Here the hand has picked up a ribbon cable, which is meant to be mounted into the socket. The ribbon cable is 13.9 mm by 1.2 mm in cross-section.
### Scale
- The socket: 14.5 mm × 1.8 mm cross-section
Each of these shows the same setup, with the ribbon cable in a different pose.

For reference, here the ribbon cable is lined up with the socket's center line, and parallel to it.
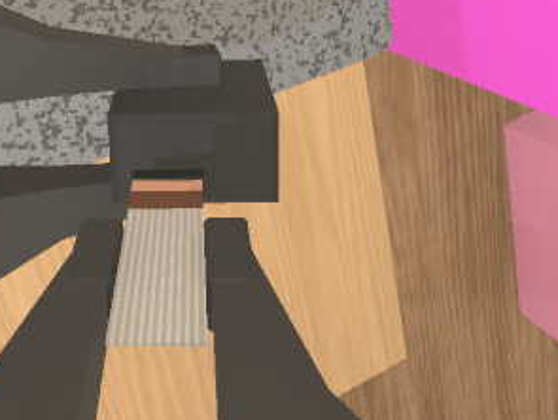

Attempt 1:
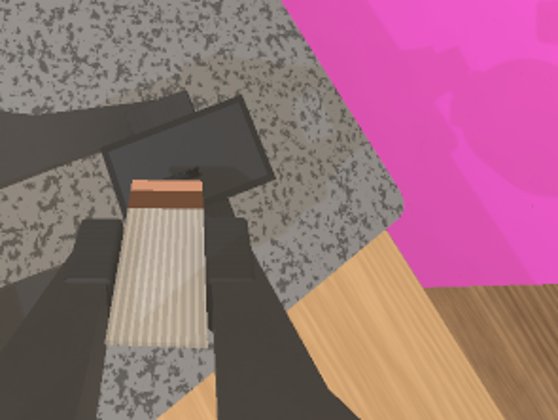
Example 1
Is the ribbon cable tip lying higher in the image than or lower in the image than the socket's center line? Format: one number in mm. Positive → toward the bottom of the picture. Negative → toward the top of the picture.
0.2
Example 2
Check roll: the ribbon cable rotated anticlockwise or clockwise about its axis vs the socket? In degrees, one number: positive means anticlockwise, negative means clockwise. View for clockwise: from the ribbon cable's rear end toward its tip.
-21
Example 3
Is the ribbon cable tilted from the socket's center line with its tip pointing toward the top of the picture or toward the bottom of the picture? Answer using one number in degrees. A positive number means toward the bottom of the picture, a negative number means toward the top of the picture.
-29
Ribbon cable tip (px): [167, 183]
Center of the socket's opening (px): [168, 182]
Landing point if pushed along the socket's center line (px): [168, 183]

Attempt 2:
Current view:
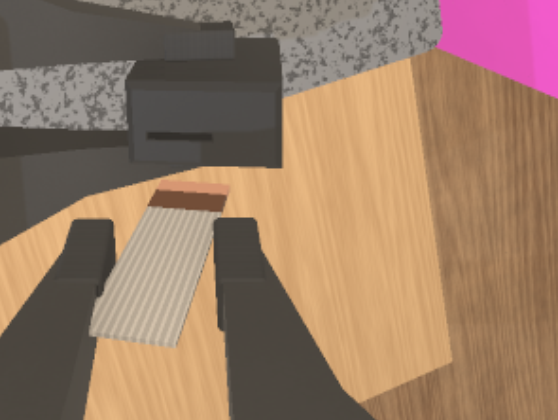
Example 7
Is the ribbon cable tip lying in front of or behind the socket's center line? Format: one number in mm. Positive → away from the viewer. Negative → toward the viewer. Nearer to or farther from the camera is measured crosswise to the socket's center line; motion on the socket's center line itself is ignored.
1.3
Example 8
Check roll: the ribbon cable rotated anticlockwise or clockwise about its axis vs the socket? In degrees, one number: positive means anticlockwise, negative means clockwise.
2
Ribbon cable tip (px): [195, 184]
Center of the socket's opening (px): [179, 137]
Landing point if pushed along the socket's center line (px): [202, 148]

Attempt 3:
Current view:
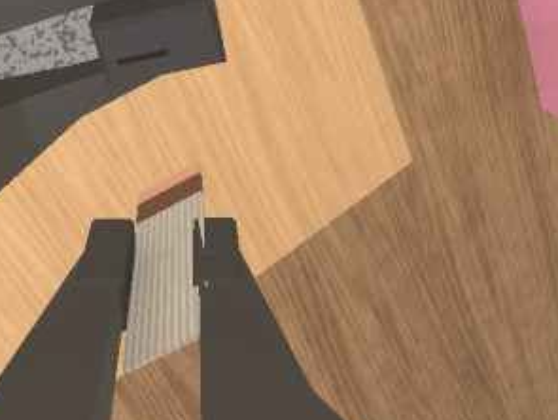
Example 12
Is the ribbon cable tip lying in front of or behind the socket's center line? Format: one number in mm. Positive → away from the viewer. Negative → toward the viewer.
-3.6
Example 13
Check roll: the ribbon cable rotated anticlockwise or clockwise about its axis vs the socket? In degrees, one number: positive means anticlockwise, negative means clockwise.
18
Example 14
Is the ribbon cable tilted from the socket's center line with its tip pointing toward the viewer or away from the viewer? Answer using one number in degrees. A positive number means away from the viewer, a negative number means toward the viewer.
8
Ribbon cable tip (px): [169, 179]
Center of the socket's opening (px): [142, 57]
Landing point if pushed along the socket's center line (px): [167, 47]
